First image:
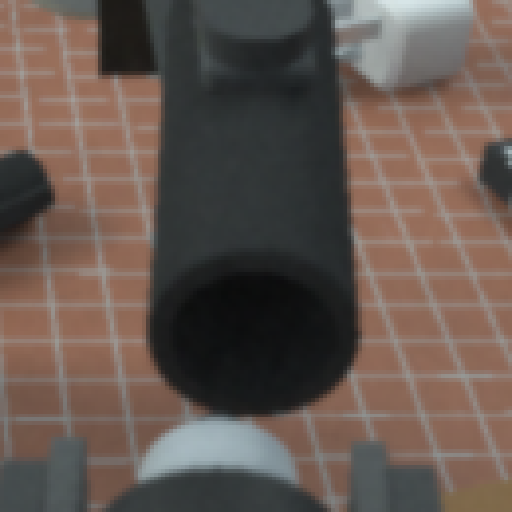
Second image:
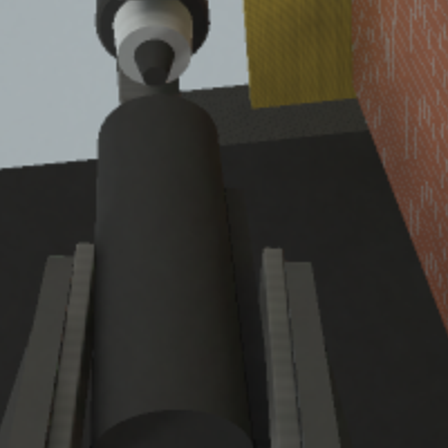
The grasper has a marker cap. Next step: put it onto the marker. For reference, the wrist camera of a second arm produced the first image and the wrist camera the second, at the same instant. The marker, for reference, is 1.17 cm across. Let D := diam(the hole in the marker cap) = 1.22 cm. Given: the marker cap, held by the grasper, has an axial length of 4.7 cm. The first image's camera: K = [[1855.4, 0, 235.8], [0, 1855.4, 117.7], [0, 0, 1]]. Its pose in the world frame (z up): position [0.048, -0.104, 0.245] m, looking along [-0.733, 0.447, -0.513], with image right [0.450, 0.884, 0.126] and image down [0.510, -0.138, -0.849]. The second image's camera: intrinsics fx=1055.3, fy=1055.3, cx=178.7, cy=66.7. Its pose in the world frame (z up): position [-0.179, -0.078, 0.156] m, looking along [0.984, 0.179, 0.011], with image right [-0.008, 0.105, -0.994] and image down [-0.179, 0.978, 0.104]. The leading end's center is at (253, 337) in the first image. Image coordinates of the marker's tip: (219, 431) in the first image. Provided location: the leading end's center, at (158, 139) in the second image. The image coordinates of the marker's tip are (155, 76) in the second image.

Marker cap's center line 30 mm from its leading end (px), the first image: (251, 122)
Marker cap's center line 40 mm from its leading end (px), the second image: (169, 397)
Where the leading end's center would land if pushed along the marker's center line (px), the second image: (155, 90)
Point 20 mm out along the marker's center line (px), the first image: (221, 259)
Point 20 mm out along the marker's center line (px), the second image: (159, 175)
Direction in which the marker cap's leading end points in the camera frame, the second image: [-0.04, -0.61, 0.79]
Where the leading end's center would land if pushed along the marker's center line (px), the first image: (254, 433)
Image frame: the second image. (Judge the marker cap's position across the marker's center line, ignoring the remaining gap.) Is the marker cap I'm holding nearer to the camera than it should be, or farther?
It's farther than it should be.
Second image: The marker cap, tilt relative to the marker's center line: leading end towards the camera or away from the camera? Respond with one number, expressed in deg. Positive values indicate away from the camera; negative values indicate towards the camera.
0.0
